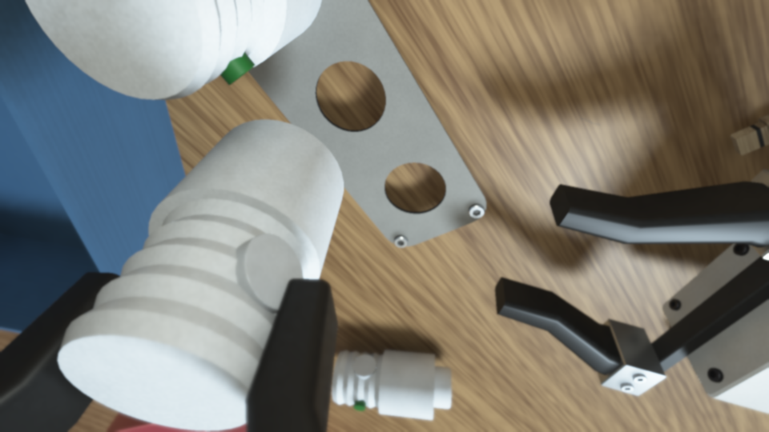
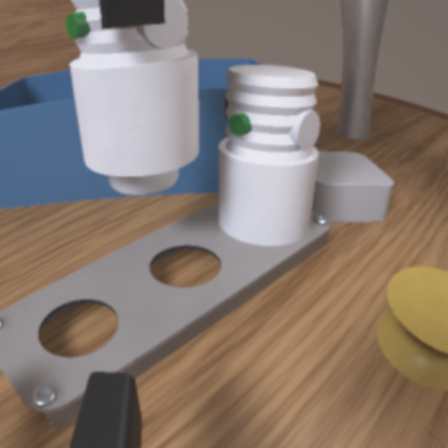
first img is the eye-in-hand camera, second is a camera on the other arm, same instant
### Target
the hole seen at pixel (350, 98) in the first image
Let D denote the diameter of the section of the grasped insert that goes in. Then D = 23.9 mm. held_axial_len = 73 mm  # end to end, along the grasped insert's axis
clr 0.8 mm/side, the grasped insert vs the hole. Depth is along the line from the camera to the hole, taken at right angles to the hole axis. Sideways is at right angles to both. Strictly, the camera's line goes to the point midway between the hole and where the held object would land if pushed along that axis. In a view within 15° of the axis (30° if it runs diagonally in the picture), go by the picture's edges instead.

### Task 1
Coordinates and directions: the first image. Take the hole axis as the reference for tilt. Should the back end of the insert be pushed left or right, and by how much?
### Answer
Left, 2°
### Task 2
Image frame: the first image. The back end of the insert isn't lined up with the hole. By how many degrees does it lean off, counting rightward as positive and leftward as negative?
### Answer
+2°
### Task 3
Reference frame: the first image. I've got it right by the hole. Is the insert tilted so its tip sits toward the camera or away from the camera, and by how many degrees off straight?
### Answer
Tip away from the camera, 2°
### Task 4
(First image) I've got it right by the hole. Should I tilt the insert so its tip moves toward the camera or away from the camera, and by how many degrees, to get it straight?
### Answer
Tip toward the camera, 2°
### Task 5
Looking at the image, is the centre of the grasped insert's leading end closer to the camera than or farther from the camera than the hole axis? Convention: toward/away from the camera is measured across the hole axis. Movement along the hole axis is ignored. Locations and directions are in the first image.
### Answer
farther
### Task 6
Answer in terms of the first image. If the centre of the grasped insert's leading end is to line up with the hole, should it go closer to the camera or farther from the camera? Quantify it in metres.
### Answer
closer, 0.0174 m
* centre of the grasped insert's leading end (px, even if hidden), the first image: (290, 162)
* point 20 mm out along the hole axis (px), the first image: (337, 122)
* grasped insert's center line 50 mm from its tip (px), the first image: (223, 281)
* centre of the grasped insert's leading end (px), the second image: (143, 179)
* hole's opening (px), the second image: (185, 264)
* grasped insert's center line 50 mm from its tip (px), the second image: (131, 34)
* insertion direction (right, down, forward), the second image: [0.05, 0.75, 0.66]
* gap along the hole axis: 0.0278 m
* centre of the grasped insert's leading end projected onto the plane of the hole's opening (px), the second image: (150, 246)
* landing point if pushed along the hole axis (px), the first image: (314, 125)
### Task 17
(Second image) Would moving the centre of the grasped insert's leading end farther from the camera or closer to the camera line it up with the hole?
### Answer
closer
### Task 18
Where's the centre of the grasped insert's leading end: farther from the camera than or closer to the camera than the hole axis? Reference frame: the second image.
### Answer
farther
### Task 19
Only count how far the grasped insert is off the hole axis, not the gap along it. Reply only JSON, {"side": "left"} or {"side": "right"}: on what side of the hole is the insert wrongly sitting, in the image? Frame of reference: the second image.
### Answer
{"side": "left"}
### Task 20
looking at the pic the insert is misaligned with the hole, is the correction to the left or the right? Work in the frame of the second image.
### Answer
to the right
